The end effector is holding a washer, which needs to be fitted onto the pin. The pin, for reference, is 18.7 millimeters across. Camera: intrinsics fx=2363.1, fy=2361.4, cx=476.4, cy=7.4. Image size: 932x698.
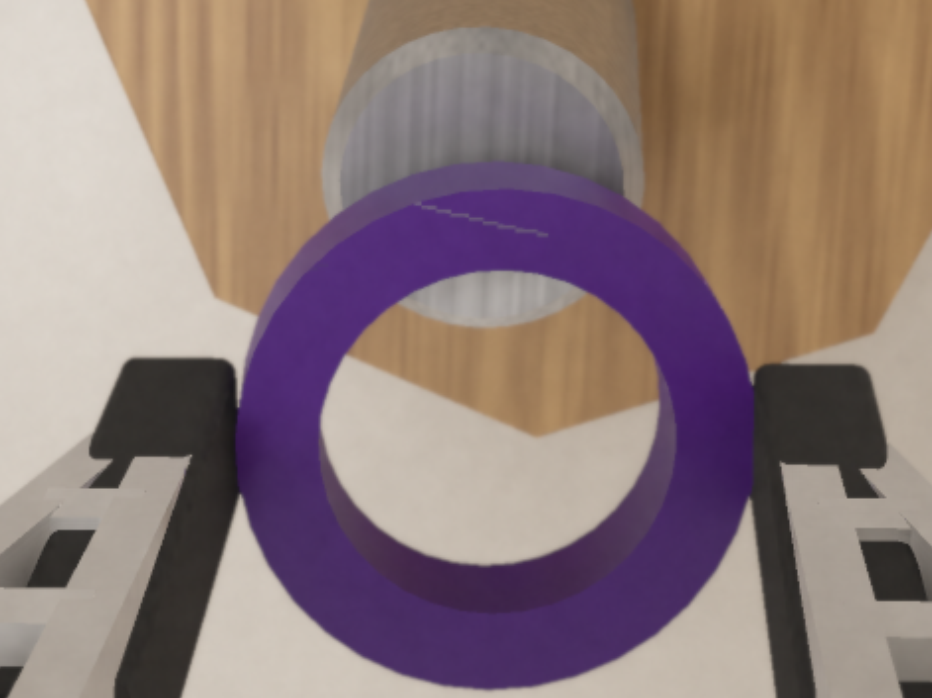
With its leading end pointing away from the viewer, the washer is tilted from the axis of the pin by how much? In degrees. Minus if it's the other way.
9.1
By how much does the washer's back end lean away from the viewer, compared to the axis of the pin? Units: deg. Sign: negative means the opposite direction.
-9.1
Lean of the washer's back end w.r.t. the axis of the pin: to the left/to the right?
Right
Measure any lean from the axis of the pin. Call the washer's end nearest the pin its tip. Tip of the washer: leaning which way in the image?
Left
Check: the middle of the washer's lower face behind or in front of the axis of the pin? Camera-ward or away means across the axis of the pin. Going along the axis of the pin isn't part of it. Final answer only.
Behind
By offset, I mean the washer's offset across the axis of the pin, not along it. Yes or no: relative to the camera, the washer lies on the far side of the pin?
Yes
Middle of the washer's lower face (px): (490, 402)
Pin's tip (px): (481, 187)
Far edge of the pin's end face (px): (468, 316)
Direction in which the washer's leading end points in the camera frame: [-0.06, -0.16, 0.99]
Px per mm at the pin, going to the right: 17.4
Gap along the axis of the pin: 5 mm
